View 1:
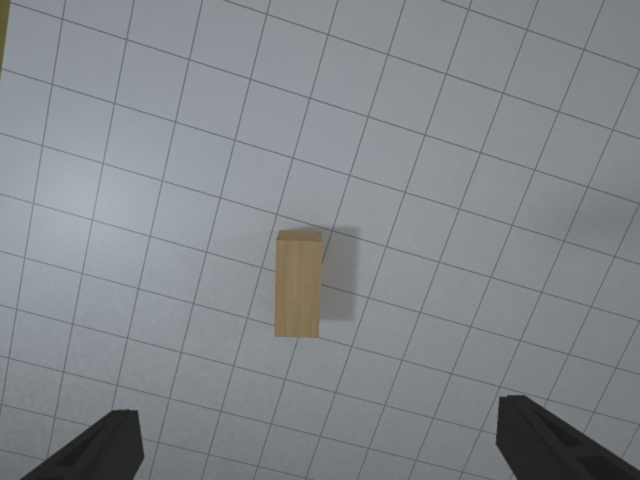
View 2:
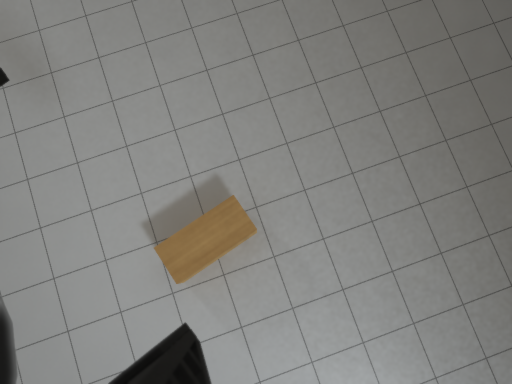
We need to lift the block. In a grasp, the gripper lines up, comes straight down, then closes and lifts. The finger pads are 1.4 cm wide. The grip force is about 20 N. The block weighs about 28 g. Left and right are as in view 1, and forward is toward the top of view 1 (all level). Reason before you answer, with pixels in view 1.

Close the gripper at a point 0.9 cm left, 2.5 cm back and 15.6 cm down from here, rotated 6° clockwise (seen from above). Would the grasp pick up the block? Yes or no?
Open fingertips: (227, 292) and (372, 302)
Their height above the table: 2.3 cm
Way in: clear.
The fingers overlap it by 0.5 cm from their tips.
Width at the pads: 2.7 cm
Once gripped, the pads press on it head-on.
Weight: about 28 g
Center of mass: (298, 282), 0.7 cm horizontally from the middle of where it's gripped
The pads can hold that.
Answer: Yes
